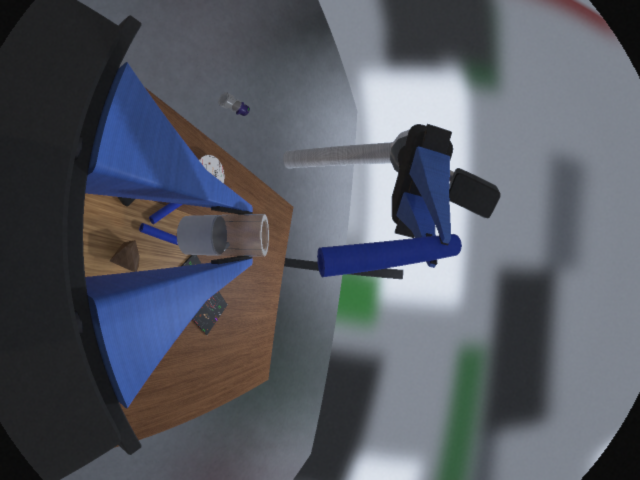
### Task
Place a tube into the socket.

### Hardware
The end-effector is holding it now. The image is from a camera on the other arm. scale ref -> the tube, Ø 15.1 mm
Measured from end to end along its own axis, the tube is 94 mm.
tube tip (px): (320,262)
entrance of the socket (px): (265,235)
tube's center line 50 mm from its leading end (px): (404,252)
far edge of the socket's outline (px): (267,236)
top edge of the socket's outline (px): (265,220)
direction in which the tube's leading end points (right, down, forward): [-0.98, 0.08, -0.20]
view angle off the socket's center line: 78.4 deg
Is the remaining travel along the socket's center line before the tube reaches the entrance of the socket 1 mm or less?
no
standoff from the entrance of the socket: 29 mm
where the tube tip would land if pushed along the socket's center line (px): (263,262)
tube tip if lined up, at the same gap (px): (320,235)
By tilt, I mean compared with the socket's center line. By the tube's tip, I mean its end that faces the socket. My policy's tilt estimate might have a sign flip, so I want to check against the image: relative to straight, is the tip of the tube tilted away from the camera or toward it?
The tip is tilted toward the camera.
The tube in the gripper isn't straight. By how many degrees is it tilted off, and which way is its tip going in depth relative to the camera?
11.1°, tip toward the camera
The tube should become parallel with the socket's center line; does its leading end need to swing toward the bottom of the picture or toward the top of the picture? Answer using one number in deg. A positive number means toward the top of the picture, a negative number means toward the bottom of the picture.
+5.0
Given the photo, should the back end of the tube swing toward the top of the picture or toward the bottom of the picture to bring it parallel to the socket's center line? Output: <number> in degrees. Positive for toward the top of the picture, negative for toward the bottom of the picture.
-5.0
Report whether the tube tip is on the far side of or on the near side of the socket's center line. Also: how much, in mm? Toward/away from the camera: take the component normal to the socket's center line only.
Hard to tell from this view: probably between 13 mm to the near side and 2 mm to the near side. I'd look again from closer, or from another side.
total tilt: 12.1 deg
